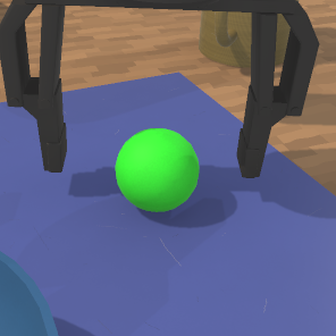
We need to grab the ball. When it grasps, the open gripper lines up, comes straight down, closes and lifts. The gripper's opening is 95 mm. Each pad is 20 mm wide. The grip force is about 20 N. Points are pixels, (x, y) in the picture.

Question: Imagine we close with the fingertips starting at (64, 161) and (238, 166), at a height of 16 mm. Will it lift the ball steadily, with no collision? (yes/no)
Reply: yes
